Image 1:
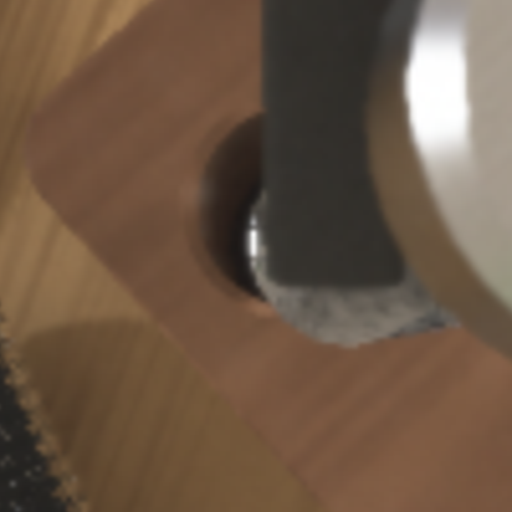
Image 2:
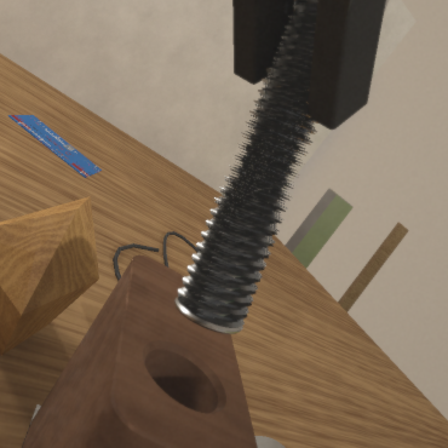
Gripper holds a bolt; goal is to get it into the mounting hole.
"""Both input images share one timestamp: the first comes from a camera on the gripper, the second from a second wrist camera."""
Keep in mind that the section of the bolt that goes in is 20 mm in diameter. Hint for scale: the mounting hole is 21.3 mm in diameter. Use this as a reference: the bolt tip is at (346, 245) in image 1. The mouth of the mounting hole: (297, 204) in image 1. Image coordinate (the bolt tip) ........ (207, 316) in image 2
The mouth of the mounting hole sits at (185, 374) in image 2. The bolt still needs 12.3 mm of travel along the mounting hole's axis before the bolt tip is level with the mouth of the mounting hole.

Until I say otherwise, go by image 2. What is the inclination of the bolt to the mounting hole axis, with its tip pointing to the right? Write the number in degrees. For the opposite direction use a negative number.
10
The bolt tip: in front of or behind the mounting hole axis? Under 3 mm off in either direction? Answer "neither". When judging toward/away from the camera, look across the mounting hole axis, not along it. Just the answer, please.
Behind
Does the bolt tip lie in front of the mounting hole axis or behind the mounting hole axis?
Behind
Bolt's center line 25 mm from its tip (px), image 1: (399, 222)
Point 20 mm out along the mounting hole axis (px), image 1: (291, 188)
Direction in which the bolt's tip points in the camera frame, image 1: [-0.18, 0.10, 0.98]
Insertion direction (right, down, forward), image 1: [0.00, 0.08, 1.00]
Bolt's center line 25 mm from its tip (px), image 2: (242, 225)
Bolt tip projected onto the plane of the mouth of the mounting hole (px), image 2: (182, 357)
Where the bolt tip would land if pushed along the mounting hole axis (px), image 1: (346, 252)
